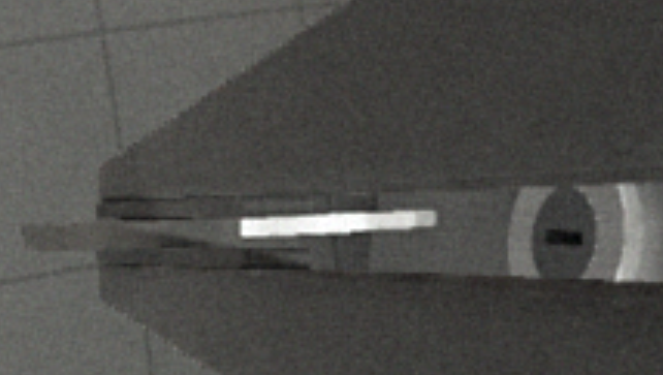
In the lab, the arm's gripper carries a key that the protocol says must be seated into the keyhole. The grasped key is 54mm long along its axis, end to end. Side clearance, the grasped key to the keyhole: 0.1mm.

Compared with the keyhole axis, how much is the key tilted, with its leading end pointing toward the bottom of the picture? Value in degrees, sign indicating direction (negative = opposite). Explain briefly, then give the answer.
Leading end at (429,218)
50 mm back along its center line: (75,236)
If it were straight, that would be at (74,173)
The difference has a component of 61.9 px toward the bottom of the picture
At about 8.63 px/mm, that's 61.9 / 8.63 = 7.2 mm
Its tail end leans asin(7.2 / 50) = 8° that way, so its leading end points toward the top of the picture
=> -8
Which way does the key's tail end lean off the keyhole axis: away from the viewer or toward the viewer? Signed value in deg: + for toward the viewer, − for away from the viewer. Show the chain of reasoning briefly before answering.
If it were straight, the key would be seen about 56° from end-on
It's seen about 54° from end-on
Its tail end leans 56 - 54 = 2° toward the viewer, so its leading end points away from the viewer
=> 2
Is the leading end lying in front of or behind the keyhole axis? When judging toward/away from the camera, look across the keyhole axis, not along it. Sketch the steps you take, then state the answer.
Leading end at (429,218), keyhole at (563,237)
Gap along the axis ≈ 20.1 mm
Pushed straight in, it lands at (542,233)
Its miss has a component of 21.0 px away from the viewer
Scale that way ≈ 4.5 px/mm
Offset = 21.0 / 4.5 = 4.7 mm
=> behind
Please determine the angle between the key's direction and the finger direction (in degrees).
95
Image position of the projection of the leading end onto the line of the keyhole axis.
(449,222)
